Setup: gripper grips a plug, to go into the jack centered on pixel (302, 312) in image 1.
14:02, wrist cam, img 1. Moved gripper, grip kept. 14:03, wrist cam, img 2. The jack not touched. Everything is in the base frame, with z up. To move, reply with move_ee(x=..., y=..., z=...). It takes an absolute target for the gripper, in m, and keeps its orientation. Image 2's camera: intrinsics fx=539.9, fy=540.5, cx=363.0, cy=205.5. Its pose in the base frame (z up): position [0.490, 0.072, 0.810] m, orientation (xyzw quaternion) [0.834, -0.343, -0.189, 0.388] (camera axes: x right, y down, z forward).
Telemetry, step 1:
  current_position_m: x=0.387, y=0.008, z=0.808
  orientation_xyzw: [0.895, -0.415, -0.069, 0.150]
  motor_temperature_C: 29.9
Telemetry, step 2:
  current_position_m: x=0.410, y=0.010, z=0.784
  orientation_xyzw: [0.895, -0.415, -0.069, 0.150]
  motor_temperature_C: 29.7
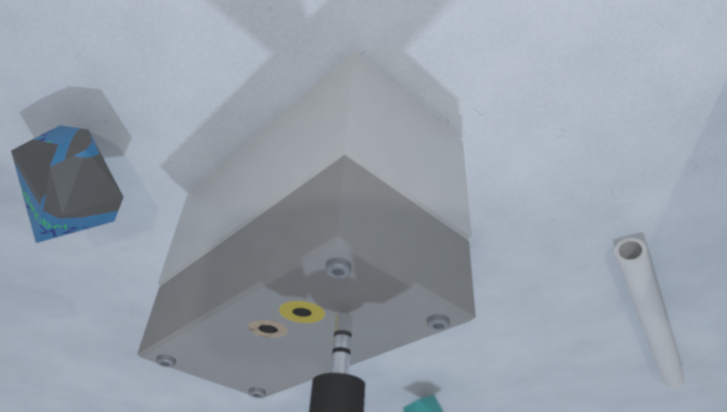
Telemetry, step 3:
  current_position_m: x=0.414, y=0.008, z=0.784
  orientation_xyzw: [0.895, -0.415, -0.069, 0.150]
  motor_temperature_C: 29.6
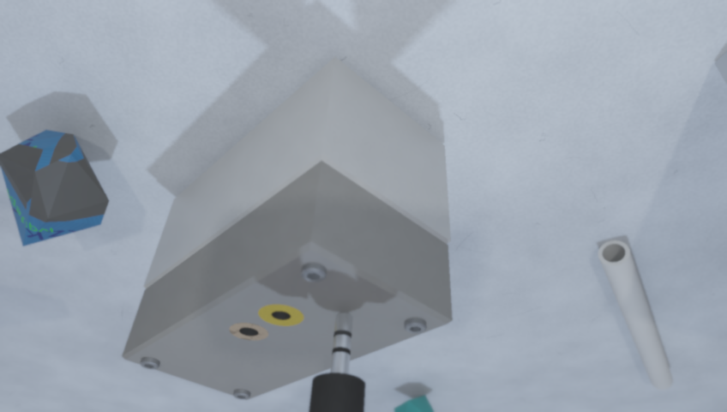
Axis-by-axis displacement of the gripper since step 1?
x=0.027, y=0.000, z=-0.024

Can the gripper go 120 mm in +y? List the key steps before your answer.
Now at x=0.414, y=0.008, z=0.784
Move by x=0.000, y=0.120, z=0.000
x: 0.414 + 0.000 = 0.414
y: 0.008 + 0.120 = 0.128
z: 0.784 + 0.000 = 0.784
Final answer: move_ee(x=0.414, y=0.128, z=0.784)
